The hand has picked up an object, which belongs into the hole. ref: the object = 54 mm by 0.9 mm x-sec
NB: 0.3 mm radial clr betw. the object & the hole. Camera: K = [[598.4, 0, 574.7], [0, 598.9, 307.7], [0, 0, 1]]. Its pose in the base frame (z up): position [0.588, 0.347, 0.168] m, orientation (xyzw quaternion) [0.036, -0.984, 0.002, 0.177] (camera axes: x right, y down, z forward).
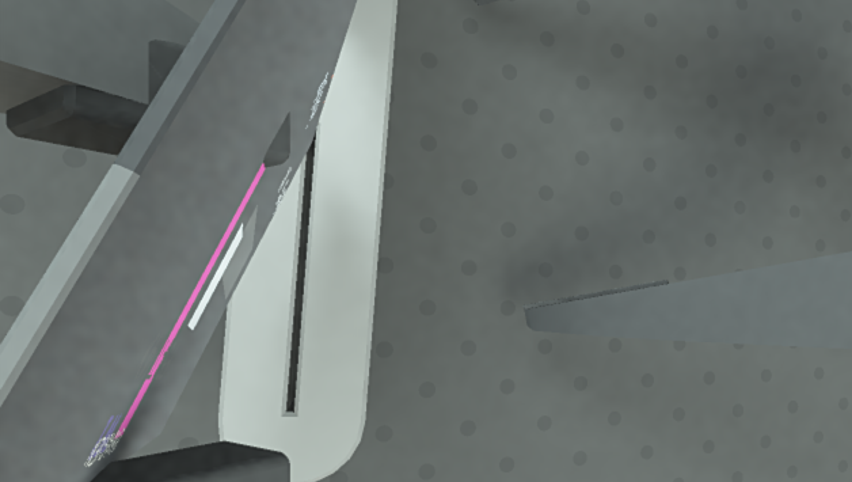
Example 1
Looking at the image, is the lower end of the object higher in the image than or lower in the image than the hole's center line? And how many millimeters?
Lower, 2 mm
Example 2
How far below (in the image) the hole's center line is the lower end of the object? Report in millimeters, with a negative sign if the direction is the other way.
+2
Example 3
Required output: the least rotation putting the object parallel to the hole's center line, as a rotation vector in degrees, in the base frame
[-7, 9, 0]
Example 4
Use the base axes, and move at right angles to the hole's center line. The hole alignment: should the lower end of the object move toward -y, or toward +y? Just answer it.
-y
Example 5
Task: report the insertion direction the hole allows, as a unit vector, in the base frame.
[0.00, 0.00, -1.00]
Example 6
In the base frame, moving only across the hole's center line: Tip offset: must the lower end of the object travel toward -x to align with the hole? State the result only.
Yes
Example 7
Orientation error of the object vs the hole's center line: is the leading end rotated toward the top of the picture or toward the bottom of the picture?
Down
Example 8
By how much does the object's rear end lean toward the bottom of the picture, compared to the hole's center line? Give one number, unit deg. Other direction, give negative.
-6
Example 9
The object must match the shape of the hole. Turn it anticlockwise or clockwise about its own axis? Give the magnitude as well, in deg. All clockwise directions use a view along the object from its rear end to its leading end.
Anticlockwise, 19°
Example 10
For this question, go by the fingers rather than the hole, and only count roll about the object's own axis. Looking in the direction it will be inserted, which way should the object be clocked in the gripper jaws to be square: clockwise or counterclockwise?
Counterclockwise
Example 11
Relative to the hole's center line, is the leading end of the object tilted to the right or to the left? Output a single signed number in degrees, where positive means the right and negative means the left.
-9
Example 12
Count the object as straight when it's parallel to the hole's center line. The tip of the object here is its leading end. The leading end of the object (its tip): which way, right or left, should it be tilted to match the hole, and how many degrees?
Right, 9°
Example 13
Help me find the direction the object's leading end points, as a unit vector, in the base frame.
[0.15, 0.12, -0.98]
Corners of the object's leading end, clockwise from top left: (303, 145), (308, 148), (165, 425), (158, 423)
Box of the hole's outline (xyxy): [285, 128, 316, 408]
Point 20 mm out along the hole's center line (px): (290, 261)
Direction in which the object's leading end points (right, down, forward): [-0.49, 0.10, 0.87]
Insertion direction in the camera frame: [-0.35, -0.01, 0.94]
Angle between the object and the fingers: 60°
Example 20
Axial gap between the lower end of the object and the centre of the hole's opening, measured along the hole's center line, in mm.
Can't tell exactly from nearly end-on: about 2 to 16 mm. A side view would settle it.
